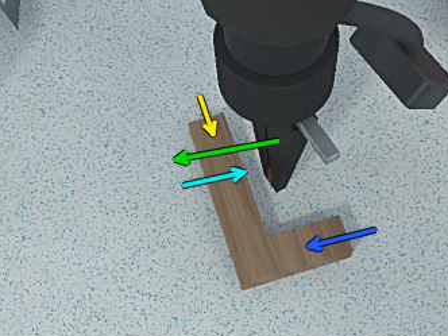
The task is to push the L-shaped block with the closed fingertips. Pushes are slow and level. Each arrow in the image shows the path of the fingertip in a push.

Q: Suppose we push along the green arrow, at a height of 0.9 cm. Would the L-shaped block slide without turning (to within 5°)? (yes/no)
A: no
